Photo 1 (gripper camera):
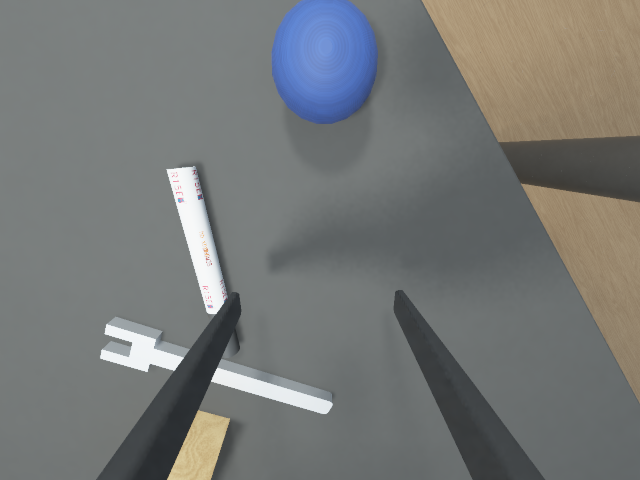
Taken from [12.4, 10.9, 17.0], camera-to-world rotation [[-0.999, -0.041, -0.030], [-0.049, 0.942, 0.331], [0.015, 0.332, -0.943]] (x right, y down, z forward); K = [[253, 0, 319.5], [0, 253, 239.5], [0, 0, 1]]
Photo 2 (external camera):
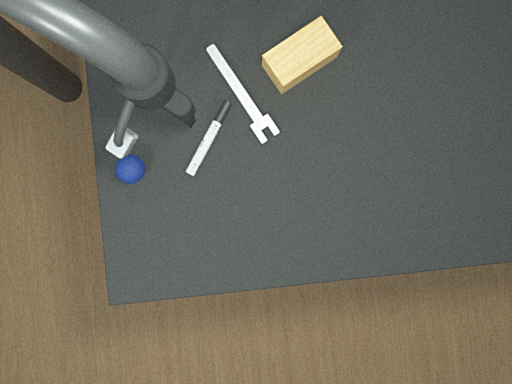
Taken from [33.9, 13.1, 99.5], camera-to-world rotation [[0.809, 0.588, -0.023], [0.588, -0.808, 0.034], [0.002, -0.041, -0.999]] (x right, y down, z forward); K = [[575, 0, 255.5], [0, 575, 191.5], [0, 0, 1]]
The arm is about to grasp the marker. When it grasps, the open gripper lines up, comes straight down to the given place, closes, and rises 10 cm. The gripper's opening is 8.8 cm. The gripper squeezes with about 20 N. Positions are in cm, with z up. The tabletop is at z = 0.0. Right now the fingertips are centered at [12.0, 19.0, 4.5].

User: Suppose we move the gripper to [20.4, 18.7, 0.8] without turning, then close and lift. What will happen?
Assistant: It's held firmly, and lifts cleanly.

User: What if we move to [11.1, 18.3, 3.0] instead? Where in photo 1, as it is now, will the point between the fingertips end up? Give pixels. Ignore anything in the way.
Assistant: [332, 279]

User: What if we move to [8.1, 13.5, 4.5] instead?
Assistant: [399, 210]

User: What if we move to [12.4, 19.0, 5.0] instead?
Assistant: [310, 306]

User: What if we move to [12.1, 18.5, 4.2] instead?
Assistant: [315, 290]
